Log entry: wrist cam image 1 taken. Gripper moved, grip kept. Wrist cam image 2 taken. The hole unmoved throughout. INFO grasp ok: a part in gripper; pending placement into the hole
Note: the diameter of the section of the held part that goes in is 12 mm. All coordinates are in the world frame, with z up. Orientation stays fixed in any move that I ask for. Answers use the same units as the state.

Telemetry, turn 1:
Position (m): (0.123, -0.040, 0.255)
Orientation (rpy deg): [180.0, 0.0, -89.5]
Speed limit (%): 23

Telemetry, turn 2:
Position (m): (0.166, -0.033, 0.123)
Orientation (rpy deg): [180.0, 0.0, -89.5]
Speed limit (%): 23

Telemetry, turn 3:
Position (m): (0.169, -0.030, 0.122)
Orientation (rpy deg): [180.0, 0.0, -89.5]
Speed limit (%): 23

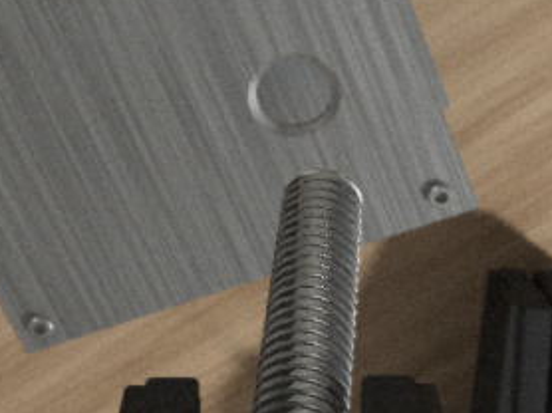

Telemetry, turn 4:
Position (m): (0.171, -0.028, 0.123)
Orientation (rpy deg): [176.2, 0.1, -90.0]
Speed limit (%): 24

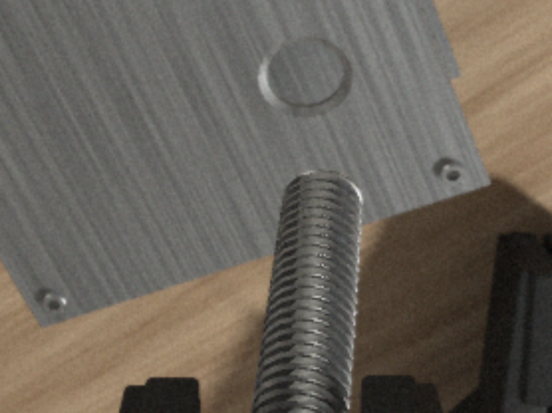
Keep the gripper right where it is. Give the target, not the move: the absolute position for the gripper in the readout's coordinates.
(0.171, -0.028, 0.123)
